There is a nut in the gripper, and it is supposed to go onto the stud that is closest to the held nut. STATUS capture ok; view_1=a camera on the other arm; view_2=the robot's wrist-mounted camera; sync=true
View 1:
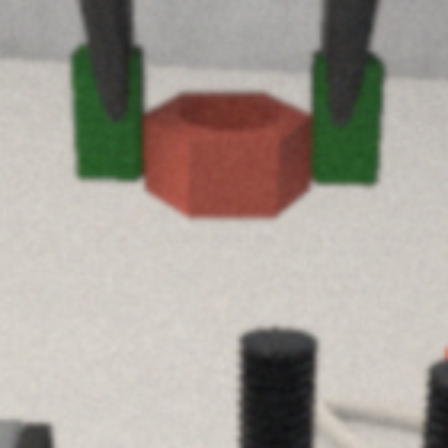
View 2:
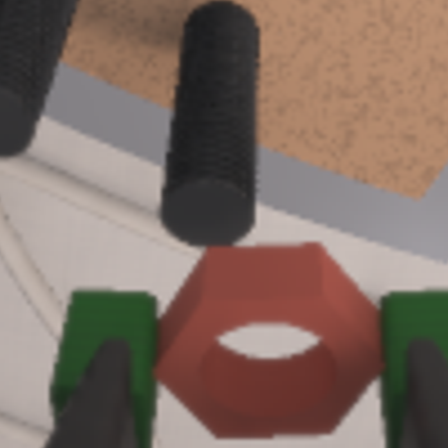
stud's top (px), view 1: [278, 338]
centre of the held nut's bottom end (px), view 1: [228, 192]
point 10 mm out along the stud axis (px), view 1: [280, 269]
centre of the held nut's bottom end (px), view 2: [268, 314]
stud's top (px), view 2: [207, 217]
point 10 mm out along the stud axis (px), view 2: [203, 270]
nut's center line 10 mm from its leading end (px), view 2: [268, 371]
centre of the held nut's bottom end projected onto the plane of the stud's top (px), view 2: [268, 193]
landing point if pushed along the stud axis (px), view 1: [227, 347]
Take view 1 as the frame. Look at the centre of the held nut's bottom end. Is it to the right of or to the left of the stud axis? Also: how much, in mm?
left, 7.2 mm
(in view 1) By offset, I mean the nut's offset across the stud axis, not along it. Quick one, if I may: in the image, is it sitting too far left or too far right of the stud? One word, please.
left
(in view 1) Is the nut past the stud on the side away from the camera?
No
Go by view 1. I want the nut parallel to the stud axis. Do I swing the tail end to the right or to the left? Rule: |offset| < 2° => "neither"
neither
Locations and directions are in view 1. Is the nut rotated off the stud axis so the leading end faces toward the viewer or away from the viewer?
away
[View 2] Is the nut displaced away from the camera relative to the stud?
No
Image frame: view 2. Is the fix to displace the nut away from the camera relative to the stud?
Yes
